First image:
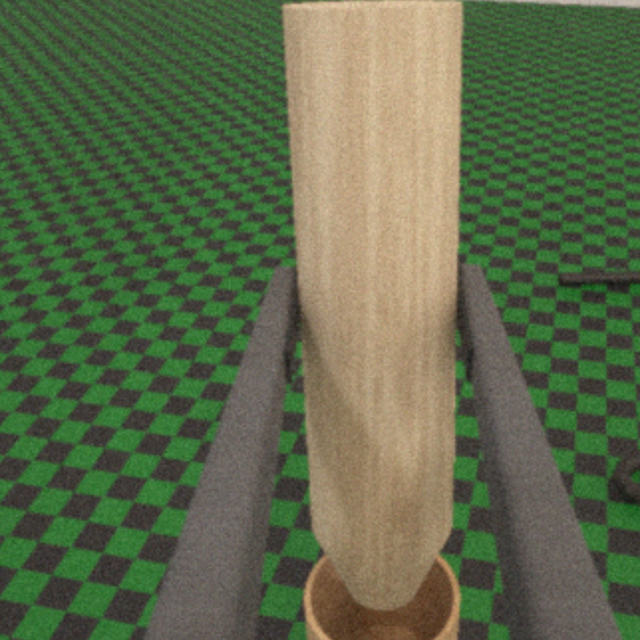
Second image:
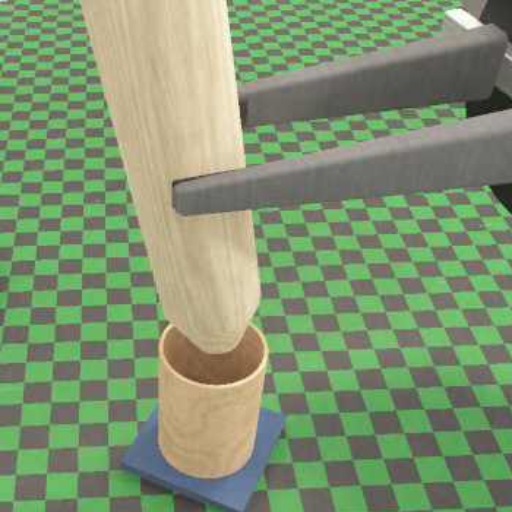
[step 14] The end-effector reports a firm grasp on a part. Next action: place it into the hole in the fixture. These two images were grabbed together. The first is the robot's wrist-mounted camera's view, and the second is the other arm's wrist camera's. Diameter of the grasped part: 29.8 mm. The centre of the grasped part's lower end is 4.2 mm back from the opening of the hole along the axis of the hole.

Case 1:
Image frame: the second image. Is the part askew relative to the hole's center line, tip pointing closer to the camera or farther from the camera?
farther
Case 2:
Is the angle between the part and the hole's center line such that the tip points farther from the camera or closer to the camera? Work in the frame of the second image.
farther
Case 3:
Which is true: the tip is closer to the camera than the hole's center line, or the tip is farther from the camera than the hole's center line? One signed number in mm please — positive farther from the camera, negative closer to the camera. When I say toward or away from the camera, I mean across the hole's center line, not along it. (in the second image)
0.9
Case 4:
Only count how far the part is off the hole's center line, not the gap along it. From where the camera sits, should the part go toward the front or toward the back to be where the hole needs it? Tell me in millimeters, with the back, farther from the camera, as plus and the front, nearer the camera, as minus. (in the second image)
-0.9 mm
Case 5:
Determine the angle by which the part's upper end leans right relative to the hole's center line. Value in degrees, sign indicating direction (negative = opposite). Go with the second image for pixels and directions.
-10.5
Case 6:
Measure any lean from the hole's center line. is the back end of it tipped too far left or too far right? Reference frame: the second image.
left
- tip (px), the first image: x=383, y=587
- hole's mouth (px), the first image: x=382, y=593
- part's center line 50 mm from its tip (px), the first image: x=379, y=384
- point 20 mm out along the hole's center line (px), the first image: x=381, y=532
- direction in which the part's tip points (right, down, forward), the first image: [0.02, 0.93, 0.38]
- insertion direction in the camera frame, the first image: [0.01, 0.83, 0.56]
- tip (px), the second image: x=218, y=336
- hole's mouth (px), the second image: x=213, y=347
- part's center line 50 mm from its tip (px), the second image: x=194, y=213
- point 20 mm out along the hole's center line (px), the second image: x=217, y=300
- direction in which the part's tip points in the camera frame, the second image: [0.19, 0.64, 0.74]
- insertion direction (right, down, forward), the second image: [0.00, 0.70, 0.71]
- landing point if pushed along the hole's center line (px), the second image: x=217, y=345
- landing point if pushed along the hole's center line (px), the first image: x=383, y=599
